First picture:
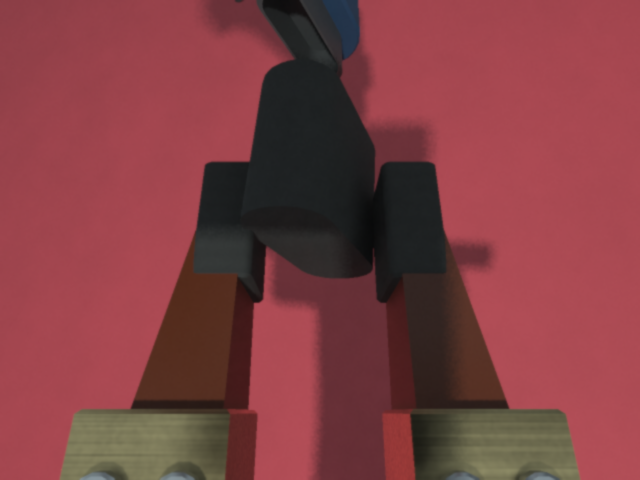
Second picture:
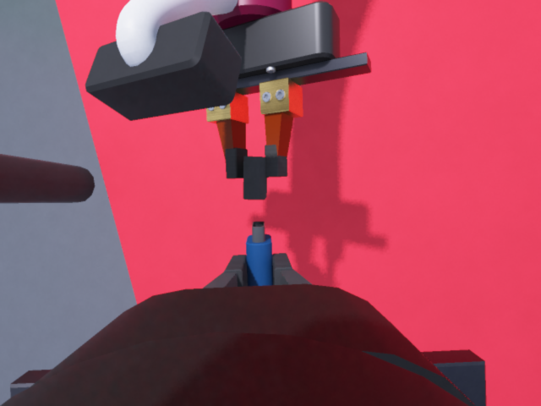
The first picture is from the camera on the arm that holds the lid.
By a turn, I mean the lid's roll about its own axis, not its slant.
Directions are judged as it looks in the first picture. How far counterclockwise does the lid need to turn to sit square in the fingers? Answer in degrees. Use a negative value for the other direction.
-24
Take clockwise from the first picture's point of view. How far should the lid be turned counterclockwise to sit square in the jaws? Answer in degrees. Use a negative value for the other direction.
-24
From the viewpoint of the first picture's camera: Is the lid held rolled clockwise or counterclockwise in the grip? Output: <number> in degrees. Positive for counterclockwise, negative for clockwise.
24
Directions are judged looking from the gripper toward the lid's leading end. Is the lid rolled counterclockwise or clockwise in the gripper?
counterclockwise
